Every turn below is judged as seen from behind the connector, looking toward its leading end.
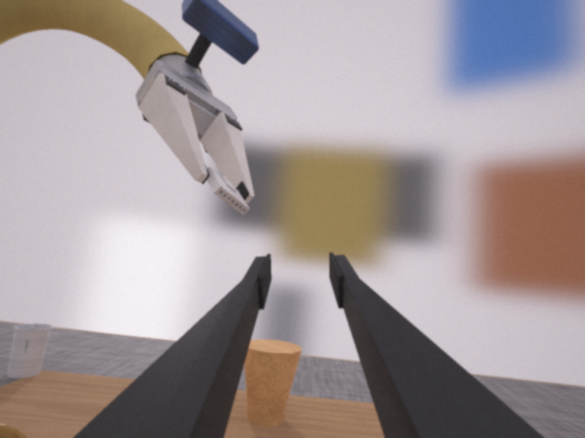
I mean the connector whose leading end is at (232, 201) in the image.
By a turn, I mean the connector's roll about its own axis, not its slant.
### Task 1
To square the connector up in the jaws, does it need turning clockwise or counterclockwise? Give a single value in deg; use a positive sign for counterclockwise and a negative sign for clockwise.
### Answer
-13.7
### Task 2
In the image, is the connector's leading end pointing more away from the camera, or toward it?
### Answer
Toward
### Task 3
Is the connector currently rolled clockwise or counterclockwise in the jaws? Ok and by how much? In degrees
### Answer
Counterclockwise, 13.7 deg
